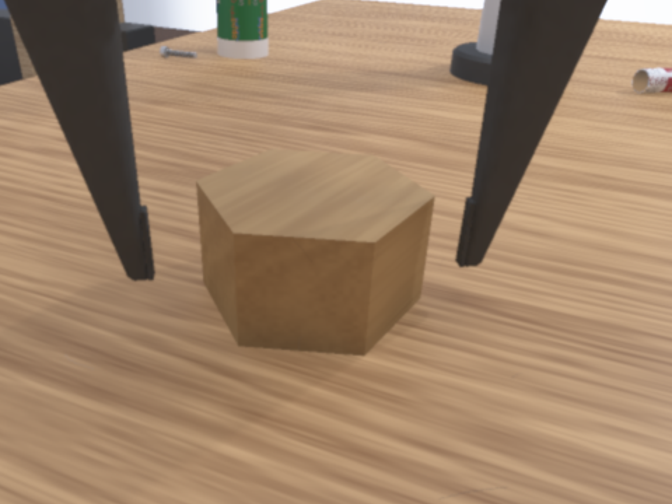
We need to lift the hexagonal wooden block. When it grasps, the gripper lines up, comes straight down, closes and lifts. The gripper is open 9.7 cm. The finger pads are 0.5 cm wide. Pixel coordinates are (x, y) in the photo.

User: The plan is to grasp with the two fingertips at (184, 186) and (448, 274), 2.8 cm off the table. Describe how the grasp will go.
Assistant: It's held firmly, and lifts cleanly.
